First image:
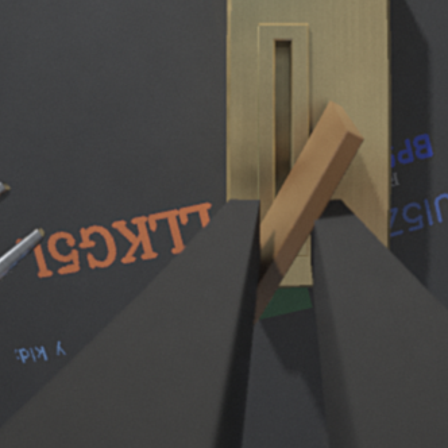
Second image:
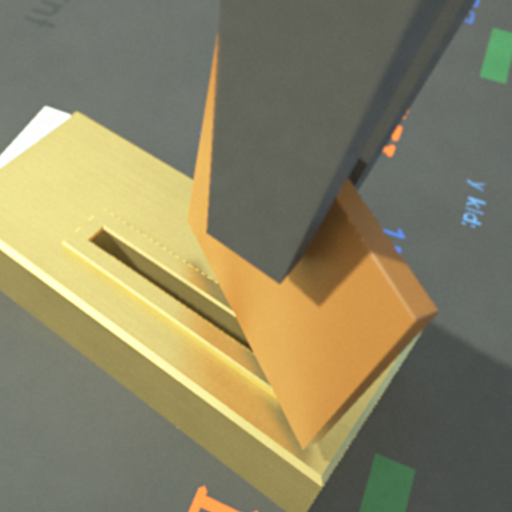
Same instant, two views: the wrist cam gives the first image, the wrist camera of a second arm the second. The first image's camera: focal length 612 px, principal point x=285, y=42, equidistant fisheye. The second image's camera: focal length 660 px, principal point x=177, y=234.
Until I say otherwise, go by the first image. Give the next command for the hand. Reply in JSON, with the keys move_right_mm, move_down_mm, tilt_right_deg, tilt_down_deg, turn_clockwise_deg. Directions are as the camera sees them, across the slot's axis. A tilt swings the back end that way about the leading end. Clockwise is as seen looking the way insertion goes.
{"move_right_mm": -1.0, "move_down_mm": -14.5, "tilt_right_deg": 2, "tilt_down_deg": -6, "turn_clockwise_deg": -29}

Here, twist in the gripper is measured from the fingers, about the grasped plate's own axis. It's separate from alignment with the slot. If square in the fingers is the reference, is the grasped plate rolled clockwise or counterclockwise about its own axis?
Clockwise
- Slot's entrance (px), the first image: x=283, y=141
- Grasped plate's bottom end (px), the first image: x=286, y=191
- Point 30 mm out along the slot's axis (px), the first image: x=285, y=148
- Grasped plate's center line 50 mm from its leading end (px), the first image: x=282, y=247
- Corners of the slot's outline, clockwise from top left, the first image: x=274, y=40, x=291, y=40, x=291, y=240, x=274, y=240
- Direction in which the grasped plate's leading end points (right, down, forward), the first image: [0.02, 0.00, 1.00]
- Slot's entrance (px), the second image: x=191, y=297
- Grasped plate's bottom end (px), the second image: x=246, y=321
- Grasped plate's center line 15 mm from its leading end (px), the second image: x=259, y=289
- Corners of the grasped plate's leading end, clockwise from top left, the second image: x=187, y=220, x=201, y=216, x=318, y=442, x=302, y=449
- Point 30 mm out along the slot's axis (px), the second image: x=198, y=214
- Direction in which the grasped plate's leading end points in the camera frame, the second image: [-0.08, 0.54, 0.84]
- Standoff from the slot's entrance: 3.3 mm
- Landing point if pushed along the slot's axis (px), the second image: x=245, y=329
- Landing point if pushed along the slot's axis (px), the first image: x=286, y=189
